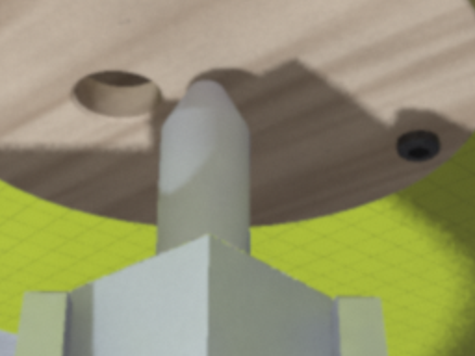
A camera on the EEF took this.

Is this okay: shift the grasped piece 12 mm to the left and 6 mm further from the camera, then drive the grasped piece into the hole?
Not yet. Swing the grasped piece's back end 2.5° further from the camera, pivoting on its tip. Then make that move, and push it straight in.
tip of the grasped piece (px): (206, 91)
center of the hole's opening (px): (117, 98)
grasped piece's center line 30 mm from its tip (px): (202, 291)
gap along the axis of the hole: 2 mm
